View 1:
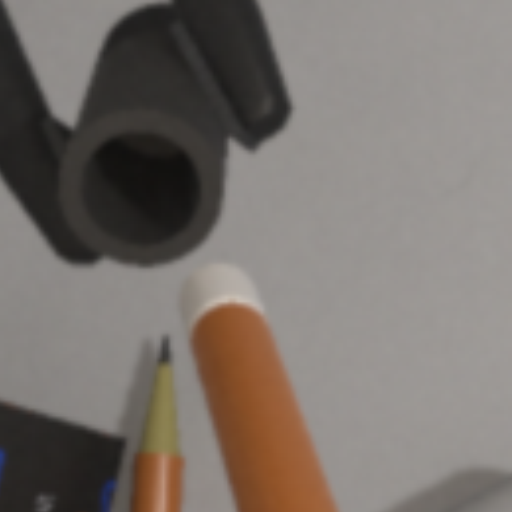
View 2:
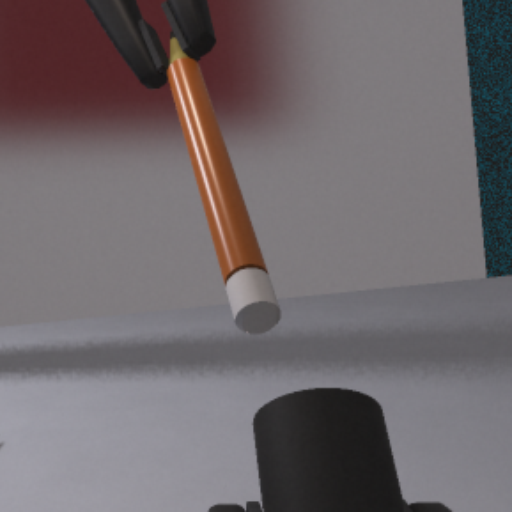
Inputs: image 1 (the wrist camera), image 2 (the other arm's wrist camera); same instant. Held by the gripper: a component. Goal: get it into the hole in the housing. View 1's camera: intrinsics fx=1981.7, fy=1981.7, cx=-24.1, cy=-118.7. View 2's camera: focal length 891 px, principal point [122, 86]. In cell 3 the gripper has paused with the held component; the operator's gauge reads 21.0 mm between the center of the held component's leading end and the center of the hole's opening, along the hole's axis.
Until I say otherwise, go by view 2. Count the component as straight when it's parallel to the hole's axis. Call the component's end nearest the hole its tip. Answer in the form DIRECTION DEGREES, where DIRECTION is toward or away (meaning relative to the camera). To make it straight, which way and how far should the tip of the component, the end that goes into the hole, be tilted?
away 8

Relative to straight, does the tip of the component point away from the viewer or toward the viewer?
toward

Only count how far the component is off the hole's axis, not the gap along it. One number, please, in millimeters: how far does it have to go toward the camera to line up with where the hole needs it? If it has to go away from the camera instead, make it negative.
+7 mm

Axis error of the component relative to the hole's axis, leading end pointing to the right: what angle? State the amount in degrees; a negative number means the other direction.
8

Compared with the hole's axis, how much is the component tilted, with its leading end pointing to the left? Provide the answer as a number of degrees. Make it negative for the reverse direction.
-8
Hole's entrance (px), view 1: [140, 188]
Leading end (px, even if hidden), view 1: [216, 295]
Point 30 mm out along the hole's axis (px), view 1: [118, 293]
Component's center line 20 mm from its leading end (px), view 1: [248, 393]
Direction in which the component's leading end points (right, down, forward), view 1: [-0.03, -0.25, 0.97]
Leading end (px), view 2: [259, 322]
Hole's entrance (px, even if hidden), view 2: [317, 419]
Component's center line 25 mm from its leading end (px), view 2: [228, 220]
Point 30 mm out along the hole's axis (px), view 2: [287, 247]
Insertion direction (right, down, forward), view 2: [0.01, 0.69, -0.72]
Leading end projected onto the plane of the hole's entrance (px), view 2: [276, 445]
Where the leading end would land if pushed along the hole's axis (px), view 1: [222, 221]

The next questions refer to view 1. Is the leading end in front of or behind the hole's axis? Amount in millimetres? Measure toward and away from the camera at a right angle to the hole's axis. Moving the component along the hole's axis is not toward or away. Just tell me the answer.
Behind, 2 mm

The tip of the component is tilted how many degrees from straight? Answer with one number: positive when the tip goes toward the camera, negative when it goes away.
+2°
